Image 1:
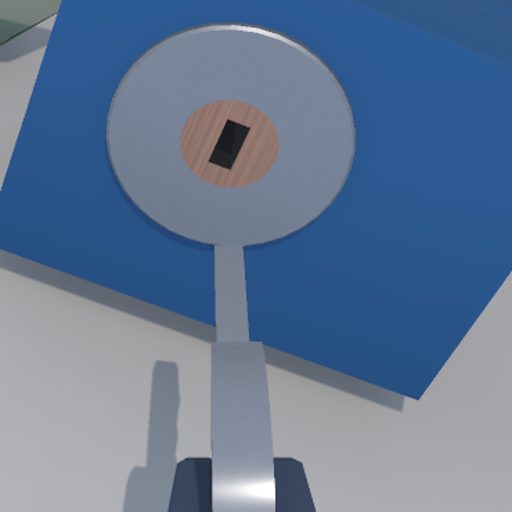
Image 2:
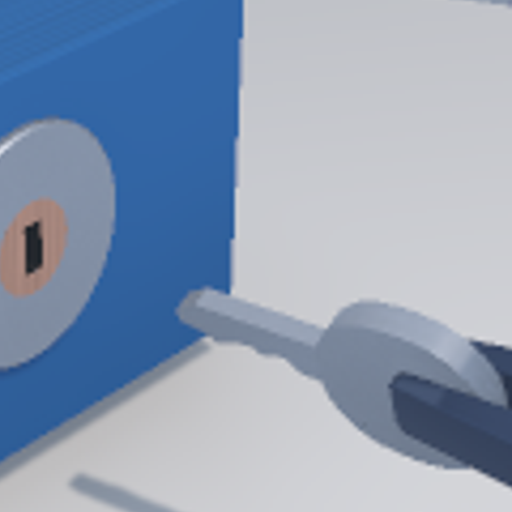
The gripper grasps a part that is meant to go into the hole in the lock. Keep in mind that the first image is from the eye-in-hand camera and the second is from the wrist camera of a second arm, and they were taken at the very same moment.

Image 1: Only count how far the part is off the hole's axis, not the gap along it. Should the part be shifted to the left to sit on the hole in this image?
Yes
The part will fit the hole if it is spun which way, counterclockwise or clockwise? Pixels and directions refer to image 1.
clockwise
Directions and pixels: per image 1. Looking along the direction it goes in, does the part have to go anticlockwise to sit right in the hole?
No
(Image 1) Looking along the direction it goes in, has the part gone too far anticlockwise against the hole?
Yes
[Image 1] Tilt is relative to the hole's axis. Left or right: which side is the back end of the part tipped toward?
Right
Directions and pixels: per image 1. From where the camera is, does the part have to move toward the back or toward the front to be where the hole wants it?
front
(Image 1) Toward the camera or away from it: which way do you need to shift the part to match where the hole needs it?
Toward
